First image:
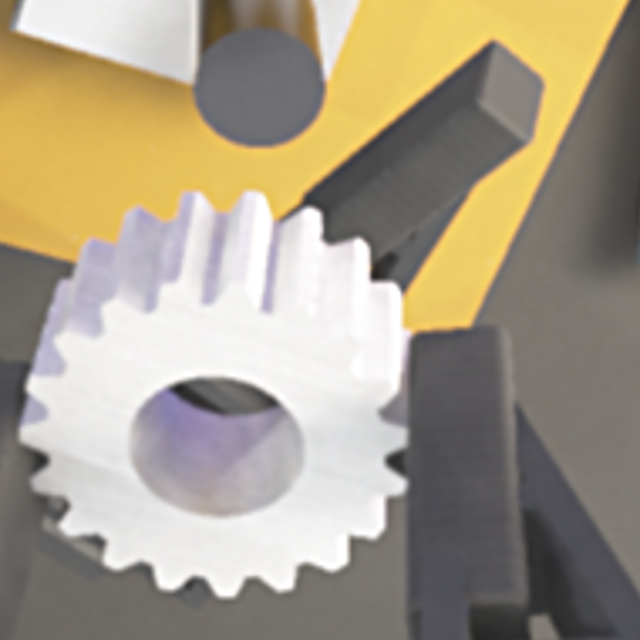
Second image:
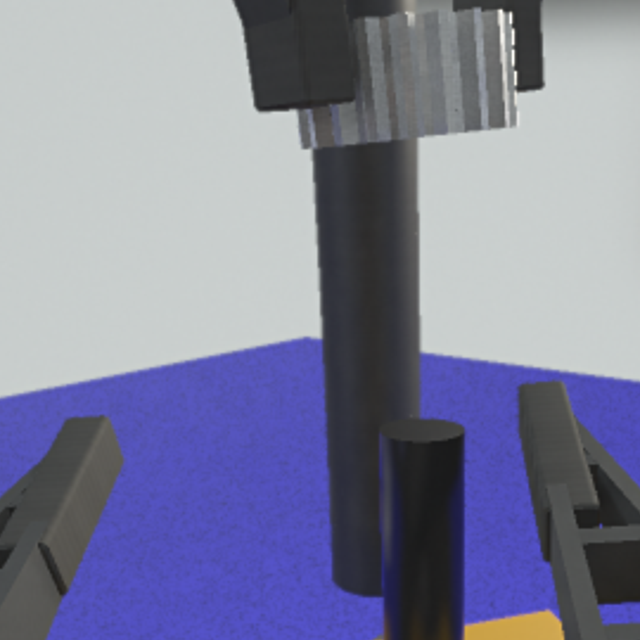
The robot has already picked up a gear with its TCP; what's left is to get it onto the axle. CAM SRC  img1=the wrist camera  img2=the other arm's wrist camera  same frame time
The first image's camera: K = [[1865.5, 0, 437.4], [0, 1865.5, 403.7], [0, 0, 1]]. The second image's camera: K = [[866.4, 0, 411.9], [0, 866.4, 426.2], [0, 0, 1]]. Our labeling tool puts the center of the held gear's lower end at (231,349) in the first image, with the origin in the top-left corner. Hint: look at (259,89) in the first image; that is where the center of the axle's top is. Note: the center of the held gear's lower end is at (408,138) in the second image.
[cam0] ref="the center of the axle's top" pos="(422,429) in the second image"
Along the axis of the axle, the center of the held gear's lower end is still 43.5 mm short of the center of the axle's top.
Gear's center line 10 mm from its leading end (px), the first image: (220,418)
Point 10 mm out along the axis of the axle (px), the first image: (263,135)
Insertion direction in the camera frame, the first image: [-0.11, -0.59, 0.80]
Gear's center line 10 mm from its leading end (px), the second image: (401,61)
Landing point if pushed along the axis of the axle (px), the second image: (412,437)
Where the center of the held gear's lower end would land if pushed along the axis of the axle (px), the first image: (222,110)

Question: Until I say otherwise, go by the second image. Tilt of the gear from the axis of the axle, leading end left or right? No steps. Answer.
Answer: Right

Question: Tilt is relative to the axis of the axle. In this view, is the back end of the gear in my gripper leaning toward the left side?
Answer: Yes

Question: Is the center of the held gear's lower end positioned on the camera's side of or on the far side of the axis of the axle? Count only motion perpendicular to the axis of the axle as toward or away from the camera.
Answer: Camera's side

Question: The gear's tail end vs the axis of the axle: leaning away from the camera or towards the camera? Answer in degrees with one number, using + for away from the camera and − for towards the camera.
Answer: -3

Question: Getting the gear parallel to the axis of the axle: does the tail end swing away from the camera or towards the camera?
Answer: Away

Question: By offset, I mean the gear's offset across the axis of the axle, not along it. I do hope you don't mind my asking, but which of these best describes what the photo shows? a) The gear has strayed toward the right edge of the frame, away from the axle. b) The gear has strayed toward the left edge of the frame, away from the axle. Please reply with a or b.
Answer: b

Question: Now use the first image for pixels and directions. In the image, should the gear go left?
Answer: No

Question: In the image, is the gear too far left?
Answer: Yes
